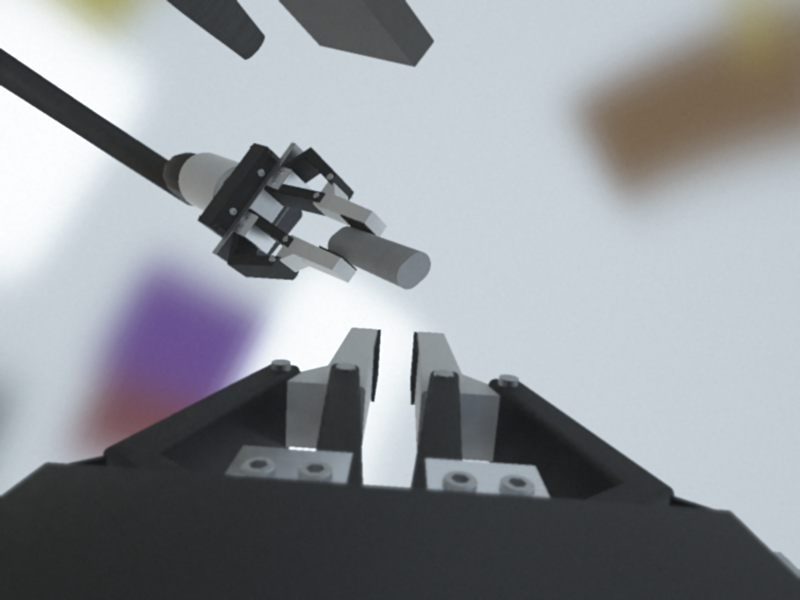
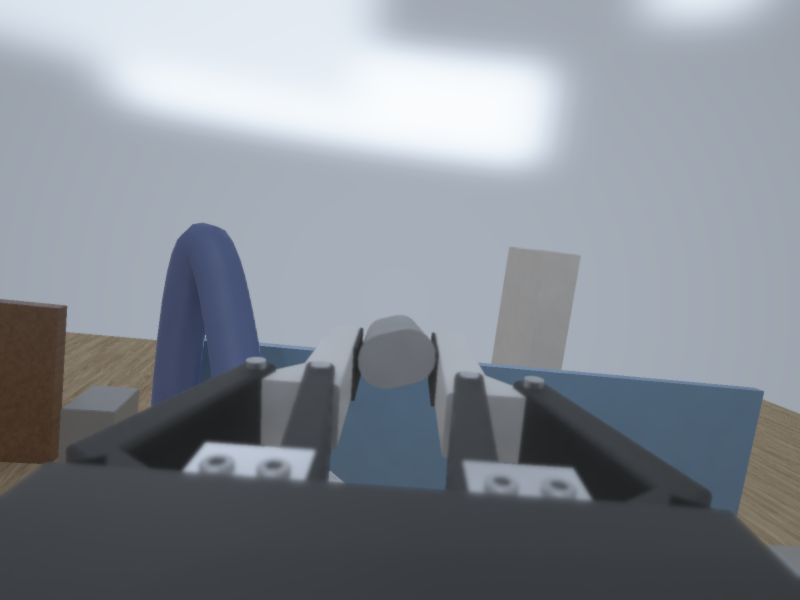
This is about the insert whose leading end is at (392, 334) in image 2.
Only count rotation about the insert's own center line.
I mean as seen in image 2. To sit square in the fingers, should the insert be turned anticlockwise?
no

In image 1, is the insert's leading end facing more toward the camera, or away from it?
toward
